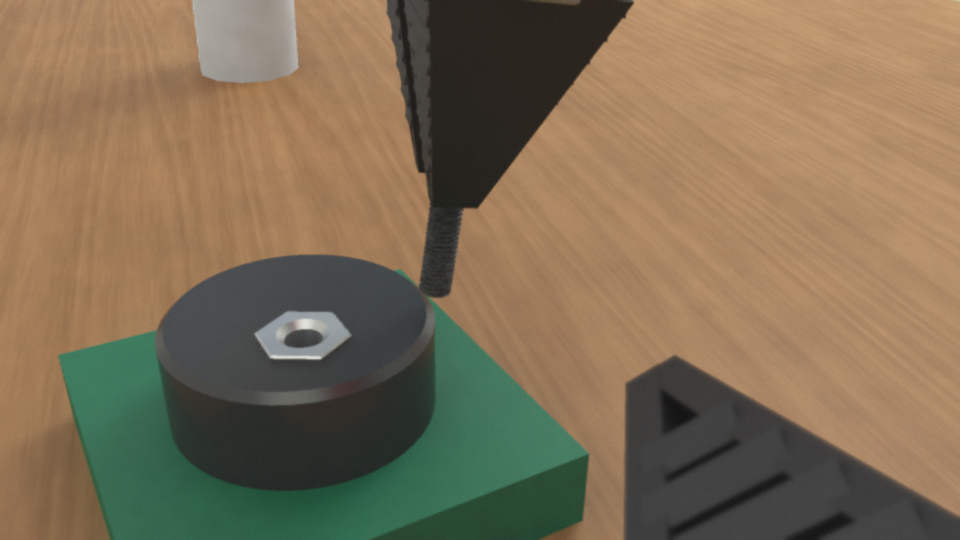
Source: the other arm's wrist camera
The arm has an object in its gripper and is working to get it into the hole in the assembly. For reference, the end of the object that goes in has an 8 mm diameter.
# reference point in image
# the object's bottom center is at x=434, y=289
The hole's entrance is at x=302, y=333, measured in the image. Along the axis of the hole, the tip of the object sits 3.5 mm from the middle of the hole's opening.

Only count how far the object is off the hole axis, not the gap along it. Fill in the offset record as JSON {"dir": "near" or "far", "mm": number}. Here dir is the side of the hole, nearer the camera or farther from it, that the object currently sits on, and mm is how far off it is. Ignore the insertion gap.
{"dir": "far", "mm": 10.7}

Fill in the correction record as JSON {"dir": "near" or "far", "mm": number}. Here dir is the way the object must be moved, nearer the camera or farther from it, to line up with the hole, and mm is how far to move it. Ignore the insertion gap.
{"dir": "near", "mm": 10.7}

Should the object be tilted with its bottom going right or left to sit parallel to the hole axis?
right

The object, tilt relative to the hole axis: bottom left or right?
left

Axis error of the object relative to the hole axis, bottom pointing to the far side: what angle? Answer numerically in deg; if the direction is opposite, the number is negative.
2
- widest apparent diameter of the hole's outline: 39 px
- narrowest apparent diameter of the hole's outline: 21 px
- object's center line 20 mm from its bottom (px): x=445, y=216
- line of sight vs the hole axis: 58 deg
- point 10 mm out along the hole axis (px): x=299, y=295
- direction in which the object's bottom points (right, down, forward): [-0.15, 0.85, 0.50]
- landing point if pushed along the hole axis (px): x=434, y=302
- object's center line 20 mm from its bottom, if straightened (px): x=434, y=214
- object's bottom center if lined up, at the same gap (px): x=301, y=320
